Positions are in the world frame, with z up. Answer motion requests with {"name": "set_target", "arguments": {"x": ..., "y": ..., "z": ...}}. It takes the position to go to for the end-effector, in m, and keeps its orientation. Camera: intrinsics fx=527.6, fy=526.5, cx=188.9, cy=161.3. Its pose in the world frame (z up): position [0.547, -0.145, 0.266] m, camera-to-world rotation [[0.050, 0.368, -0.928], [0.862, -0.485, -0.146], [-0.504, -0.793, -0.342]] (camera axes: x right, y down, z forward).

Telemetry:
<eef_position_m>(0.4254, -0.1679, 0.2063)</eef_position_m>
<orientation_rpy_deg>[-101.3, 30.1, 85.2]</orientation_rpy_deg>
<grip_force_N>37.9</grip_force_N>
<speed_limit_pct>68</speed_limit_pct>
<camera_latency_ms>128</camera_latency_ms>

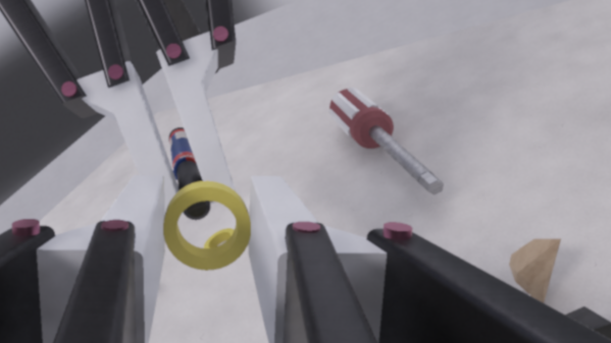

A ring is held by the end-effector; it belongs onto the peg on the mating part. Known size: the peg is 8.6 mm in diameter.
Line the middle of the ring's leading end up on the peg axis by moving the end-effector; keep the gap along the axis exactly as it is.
{"name": "set_target", "arguments": {"x": 0.4256, "y": -0.1699, "z": 0.2061}}
